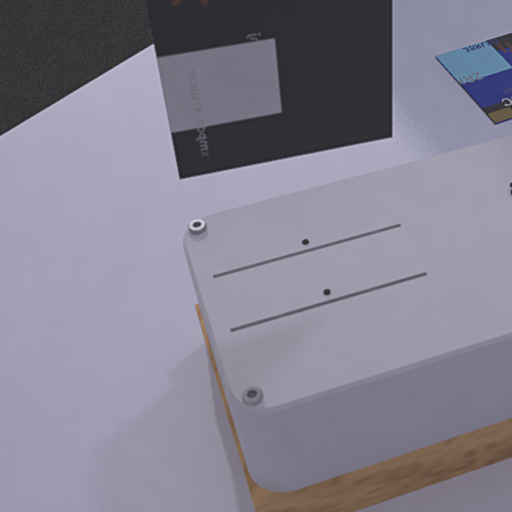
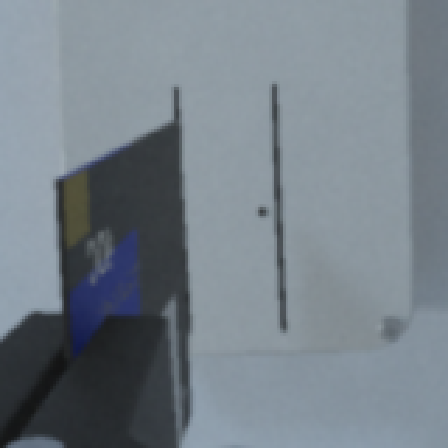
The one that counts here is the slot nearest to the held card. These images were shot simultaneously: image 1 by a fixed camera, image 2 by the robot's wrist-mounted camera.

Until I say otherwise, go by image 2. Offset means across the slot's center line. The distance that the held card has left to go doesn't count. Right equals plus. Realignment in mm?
-4.8 mm
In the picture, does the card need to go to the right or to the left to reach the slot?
It needs to go to the left.
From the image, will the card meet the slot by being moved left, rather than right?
Yes
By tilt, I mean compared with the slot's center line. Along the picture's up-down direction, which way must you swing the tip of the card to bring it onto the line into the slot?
Upward
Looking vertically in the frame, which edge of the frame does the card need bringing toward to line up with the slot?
The top edge
